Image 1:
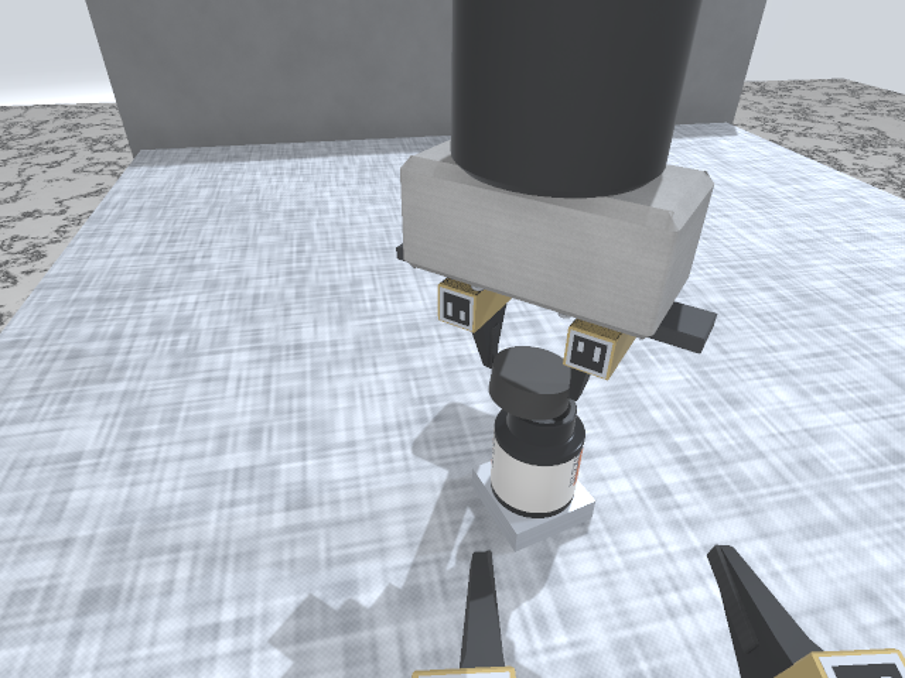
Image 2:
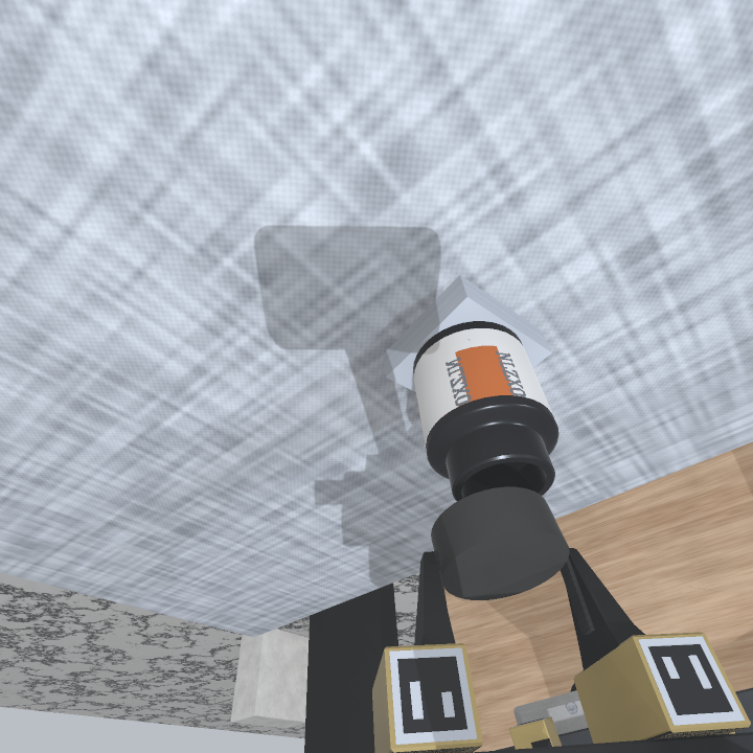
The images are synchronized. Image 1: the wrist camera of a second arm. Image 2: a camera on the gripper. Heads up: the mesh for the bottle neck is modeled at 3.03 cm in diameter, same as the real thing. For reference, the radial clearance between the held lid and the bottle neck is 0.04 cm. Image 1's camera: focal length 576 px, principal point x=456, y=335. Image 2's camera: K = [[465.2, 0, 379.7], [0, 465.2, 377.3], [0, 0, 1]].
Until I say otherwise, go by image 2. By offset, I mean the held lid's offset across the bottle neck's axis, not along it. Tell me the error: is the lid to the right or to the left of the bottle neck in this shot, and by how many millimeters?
To the left, 6.8 millimeters
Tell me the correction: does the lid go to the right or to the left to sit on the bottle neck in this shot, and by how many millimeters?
To the right, 6.8 millimeters
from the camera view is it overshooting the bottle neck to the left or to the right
to the left
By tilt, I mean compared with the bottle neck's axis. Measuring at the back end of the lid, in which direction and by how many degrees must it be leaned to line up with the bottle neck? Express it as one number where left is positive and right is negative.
+6°
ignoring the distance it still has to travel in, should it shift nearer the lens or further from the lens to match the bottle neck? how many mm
nearer the lens, 4.5 mm
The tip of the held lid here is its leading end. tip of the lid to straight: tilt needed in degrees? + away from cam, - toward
-4°
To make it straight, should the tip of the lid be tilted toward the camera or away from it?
The tip should be tilted 4° toward the camera.
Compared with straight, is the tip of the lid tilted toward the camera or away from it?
The tip is tilted 4° away from the camera.
